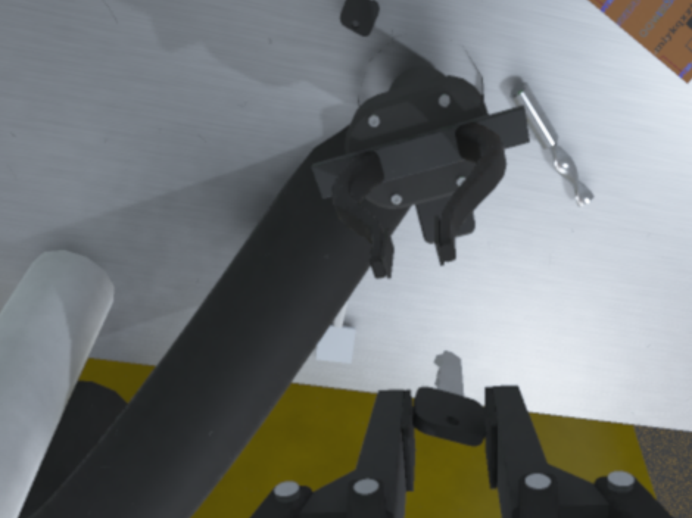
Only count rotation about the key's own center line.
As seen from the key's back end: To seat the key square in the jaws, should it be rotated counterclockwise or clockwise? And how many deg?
counterclockwise, 19.8°
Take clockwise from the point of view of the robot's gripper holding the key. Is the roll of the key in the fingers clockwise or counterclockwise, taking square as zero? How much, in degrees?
clockwise, 19.8°
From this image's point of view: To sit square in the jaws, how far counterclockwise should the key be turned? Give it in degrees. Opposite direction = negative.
19.8
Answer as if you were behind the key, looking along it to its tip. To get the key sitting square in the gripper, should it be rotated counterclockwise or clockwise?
counterclockwise
